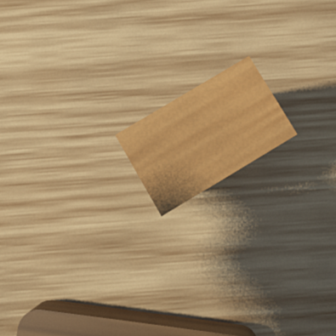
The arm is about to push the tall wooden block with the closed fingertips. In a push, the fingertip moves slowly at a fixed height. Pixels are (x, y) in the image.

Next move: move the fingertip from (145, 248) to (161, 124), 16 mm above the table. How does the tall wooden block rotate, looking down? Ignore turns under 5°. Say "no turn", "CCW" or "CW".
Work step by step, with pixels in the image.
In the image, it goes mostly up.
The center of mass is at (212, 141).
The push's line passes left of the center of mass.
Pushing up, left of the center of mass, turns it clockwise.
Answer: CW
